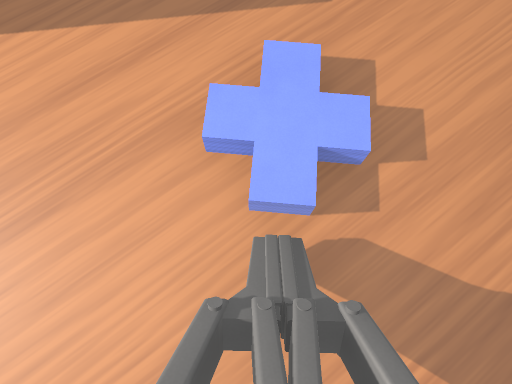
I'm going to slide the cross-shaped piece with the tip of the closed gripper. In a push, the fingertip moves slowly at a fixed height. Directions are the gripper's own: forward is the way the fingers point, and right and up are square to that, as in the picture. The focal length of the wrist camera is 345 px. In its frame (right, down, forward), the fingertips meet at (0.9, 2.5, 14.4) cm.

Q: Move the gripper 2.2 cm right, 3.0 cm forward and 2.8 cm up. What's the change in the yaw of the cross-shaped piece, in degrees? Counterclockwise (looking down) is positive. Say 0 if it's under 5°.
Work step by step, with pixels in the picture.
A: The push goes from (276, 251) to (326, 162).
In the picture, it goes mostly up.
The center of mass is at (286, 124).
The push's line passes right of the center of mass.
Pushing up, right of the center of mass, turns it counterclockwise.
Answer: 19
